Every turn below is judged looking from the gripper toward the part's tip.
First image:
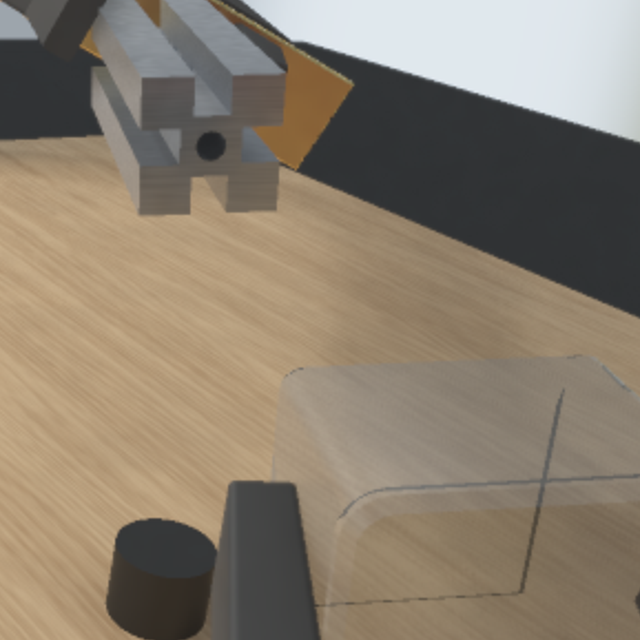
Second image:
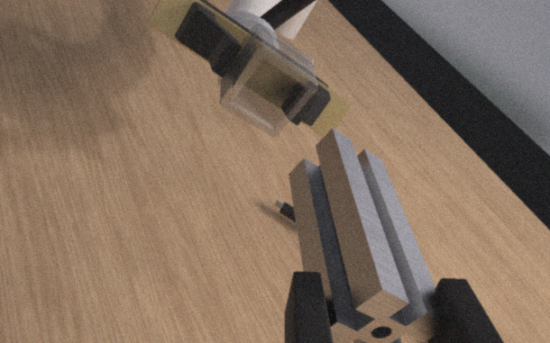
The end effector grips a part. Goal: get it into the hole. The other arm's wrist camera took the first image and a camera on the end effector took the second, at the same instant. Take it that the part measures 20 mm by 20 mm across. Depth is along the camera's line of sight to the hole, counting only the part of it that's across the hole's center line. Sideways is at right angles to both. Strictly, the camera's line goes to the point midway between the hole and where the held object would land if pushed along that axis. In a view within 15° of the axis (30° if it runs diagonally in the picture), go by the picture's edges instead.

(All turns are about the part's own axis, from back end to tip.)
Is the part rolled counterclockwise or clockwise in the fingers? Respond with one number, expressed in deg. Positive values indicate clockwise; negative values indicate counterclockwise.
31
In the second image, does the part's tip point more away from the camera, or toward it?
away
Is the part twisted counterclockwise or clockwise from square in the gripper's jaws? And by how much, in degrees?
clockwise, 31°
